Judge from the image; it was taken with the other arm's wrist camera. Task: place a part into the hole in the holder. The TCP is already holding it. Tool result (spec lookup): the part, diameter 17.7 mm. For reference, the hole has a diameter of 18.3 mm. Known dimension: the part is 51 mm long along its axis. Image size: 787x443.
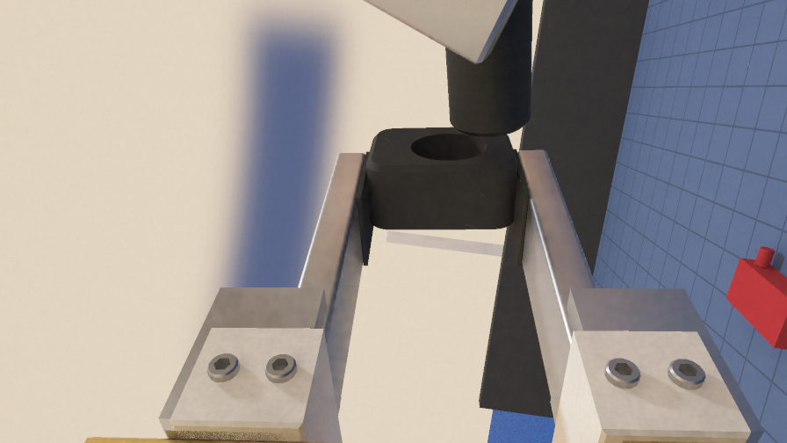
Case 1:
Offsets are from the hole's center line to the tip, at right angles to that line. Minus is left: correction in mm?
-9 mm
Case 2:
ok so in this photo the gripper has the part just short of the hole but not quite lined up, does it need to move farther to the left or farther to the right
farther to the left
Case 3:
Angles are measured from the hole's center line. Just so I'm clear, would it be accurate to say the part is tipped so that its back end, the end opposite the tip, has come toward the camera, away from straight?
Yes
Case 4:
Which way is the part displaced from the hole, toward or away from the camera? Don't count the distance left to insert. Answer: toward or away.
toward
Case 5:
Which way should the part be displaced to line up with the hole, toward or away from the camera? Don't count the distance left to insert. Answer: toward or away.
away
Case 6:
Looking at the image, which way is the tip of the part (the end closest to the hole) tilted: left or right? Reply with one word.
right
